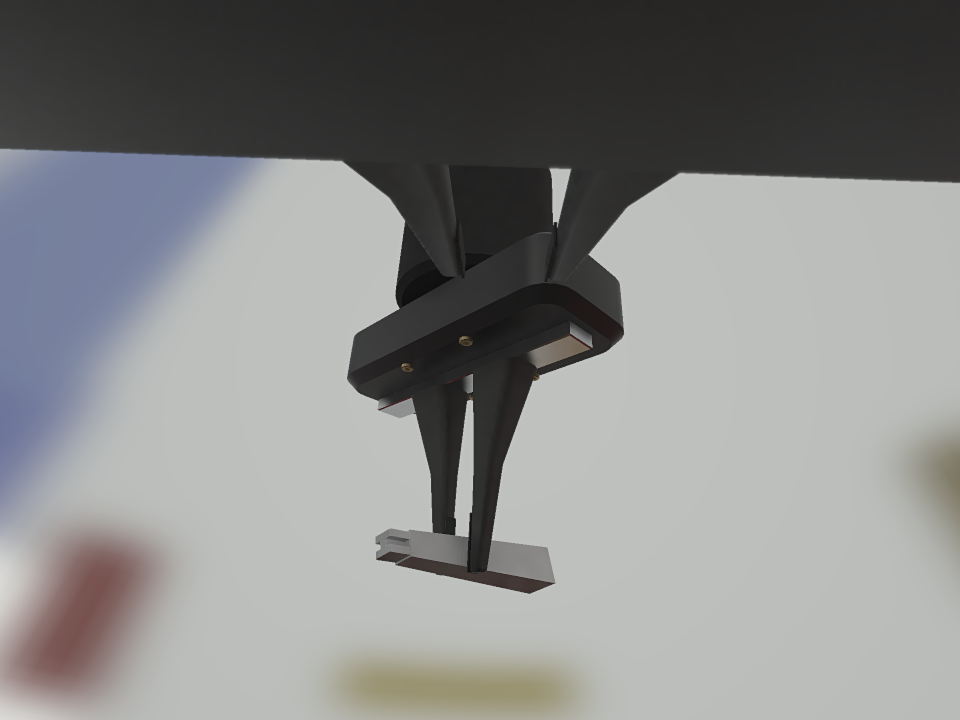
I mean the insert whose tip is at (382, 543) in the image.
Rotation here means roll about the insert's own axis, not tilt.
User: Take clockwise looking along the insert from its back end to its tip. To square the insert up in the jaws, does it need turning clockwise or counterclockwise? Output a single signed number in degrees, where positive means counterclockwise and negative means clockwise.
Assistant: +15
